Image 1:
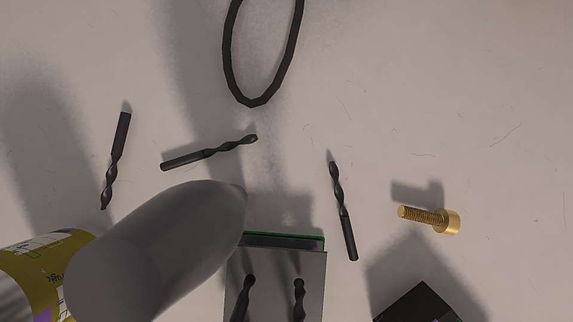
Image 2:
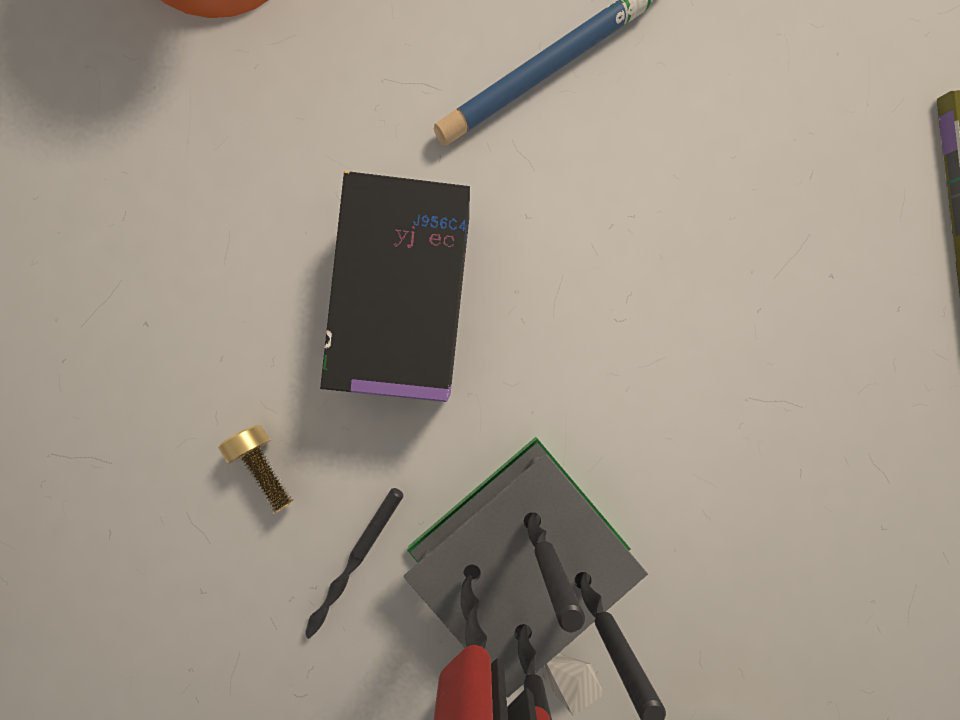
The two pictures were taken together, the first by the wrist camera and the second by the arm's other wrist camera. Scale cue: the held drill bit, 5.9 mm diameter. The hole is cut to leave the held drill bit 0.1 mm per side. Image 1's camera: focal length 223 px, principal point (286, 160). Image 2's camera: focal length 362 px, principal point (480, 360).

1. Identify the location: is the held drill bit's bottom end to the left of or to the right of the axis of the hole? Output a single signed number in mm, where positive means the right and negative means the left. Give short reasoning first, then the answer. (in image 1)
Leading end at (300, 284), hole at (298, 283)
Gap along the axis ≈ 4.3 mm
Pushed straight in, it lands at (300, 280)
Its miss has a component of 1.4 px to the right
Scale that way ≈ 1.79 px/mm
Offset = 1.4 / 1.79 = 0.8 mm
=> 0.8

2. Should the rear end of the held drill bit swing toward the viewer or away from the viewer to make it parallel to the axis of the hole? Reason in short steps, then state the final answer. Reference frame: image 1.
If it were straight, the held drill bit would be seen about 31° from end-on
It's seen about 35° from end-on
Its rear end leans 35 - 31 = 4° away from the viewer, so its leading end points toward the viewer
=> Toward

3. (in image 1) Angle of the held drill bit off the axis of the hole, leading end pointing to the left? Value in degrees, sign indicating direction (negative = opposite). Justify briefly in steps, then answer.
Leading end at (300, 284)
20 mm back along its center line: (299, 313)
If it were straight, that would be at (302, 310)
The difference has a component of 3.1 px to the left
At about 2.22 px/mm, that's 3.1 / 2.22 = 1.4 mm
Its rear end leans asin(1.4 / 20) = 4° that way, so its leading end points to the right
=> -4

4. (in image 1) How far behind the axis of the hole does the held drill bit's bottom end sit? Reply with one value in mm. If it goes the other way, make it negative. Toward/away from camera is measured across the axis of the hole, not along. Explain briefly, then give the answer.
Image 1: leading end at (300, 284), hole at (298, 283)
Image 2: leading end at (466, 583), hole at (472, 573)
Let g be the gap along the axis, d the offset away from image 1's camera, and s the offset to the right in image 1
s ≈ 0.8 mm
In image 1 it looks 0.7 mm out along the axis: 0.5 g + 0.86 d = 0.7
In image 2 it looks 2.8 mm out along the axis: 0.51 g - 0.63 d - 0.58 s = 2.8
Solving: g = 4.3 mm, d = -1.7 mm
=> -1.7

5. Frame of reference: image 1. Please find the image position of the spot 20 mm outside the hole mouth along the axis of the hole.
(300, 307)

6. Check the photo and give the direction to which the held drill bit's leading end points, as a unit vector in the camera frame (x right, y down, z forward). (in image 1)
[0.08, -0.11, 0.99]

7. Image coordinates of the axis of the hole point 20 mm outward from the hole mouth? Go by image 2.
(472, 613)

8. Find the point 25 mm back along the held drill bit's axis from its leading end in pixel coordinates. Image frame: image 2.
(476, 640)

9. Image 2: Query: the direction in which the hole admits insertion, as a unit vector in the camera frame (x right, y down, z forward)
[-0.03, 0.00, 1.00]

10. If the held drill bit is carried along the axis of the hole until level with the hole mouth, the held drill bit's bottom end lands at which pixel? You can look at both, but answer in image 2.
(466, 575)
